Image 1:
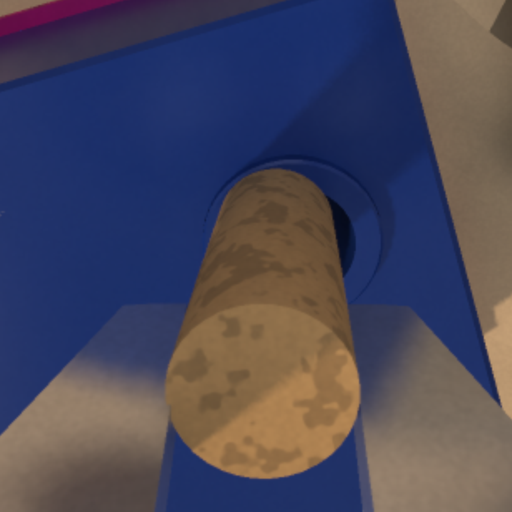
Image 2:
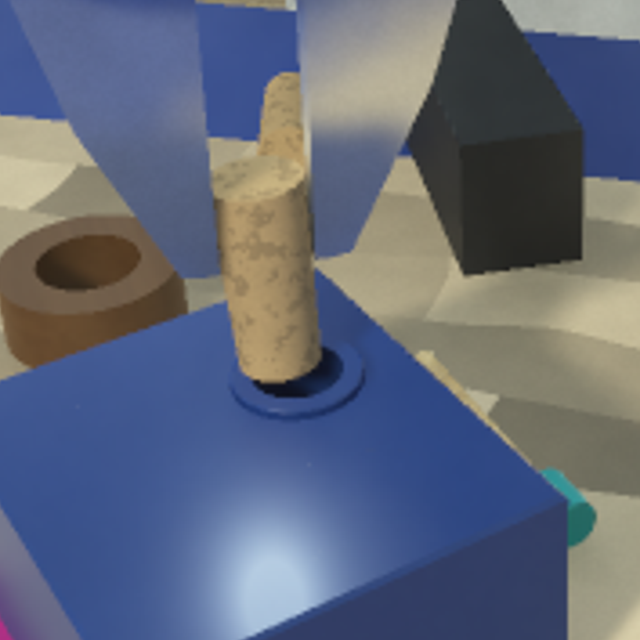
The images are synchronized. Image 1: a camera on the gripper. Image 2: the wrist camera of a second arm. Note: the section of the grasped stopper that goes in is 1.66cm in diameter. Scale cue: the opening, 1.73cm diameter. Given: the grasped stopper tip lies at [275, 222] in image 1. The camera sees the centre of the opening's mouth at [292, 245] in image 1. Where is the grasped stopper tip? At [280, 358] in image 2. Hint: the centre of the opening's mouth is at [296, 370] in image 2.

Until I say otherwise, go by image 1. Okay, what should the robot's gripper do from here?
Tilt the grasped stopper's back end 3° further from the camera, pivoting on its tip. Shift the grasped stopper 2.3 mm to the right and 3.8 mm further from the camera. Then push it straight in.
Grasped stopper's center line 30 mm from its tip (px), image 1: [266, 345]
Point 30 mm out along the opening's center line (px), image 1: [298, 388]
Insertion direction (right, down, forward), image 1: [-0.02, -0.26, 0.97]
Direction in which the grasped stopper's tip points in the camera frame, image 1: [0.01, -0.21, 0.98]
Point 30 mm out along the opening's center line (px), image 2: [284, 231]
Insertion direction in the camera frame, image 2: [0.04, 0.87, 0.50]
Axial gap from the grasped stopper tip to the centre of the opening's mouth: 0.6 mm
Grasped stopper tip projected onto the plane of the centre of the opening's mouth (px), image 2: [280, 361]
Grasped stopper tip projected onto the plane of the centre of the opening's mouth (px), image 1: [275, 220]
